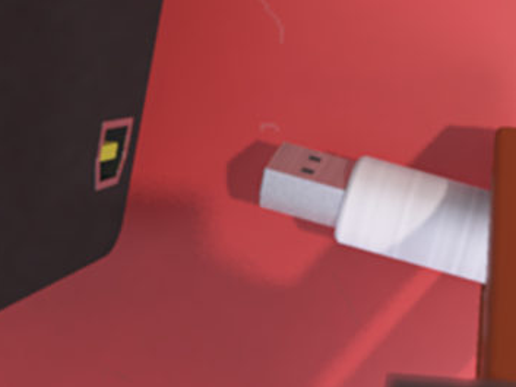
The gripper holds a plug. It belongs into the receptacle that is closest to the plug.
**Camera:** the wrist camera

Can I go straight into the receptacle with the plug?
Not yet. Swing the plug's rear end 7° up in the image, pivoting on its tip. Twist it 24° clockwise, as seen from its rear end. Shift the plug 1 mm away from the camera. Then slide it straight in.
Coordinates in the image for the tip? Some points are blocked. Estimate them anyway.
[269, 175]
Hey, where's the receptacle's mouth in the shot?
[112, 153]
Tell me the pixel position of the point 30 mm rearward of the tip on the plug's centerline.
[466, 230]
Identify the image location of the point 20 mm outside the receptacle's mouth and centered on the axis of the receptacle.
[248, 174]
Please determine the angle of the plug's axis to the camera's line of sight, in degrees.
79°
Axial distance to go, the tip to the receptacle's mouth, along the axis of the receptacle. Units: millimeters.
23 mm
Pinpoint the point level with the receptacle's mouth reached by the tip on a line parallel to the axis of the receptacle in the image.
[111, 150]
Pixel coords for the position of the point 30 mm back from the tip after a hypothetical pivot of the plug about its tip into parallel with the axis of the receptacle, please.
[471, 207]
